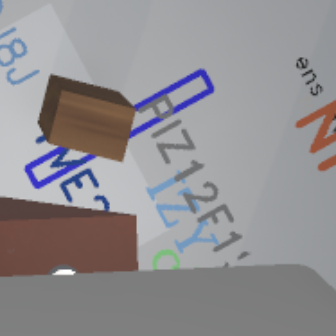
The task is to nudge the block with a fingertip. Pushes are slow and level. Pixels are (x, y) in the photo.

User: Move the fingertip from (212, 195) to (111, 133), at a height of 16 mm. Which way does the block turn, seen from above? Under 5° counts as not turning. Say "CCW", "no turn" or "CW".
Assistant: no turn
